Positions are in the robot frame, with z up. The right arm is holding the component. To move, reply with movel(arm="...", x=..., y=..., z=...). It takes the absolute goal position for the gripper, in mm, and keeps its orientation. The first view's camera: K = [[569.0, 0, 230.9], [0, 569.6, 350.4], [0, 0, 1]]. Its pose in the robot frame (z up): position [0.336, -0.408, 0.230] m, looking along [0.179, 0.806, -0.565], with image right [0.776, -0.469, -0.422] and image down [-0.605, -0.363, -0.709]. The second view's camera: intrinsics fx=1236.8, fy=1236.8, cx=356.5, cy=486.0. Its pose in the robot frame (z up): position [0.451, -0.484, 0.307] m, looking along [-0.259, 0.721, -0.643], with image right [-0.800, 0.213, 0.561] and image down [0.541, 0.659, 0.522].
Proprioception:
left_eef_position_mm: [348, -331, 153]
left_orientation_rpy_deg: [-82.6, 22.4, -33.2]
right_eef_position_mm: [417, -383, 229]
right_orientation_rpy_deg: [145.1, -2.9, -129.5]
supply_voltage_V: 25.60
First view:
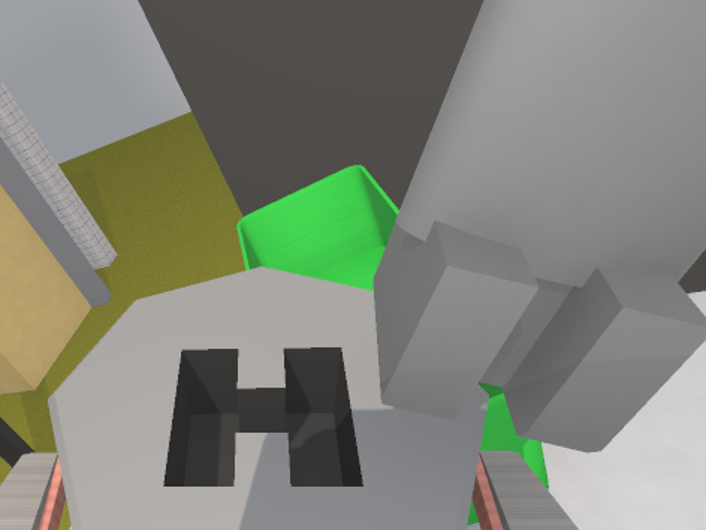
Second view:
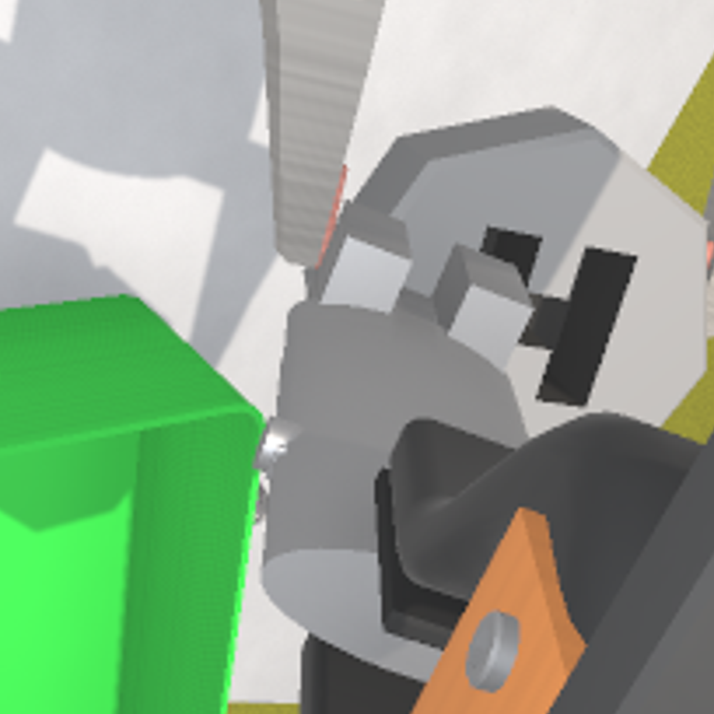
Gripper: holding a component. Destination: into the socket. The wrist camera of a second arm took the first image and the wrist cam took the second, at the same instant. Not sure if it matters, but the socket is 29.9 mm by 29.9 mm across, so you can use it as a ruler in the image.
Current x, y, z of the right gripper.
[417, -383, 229]
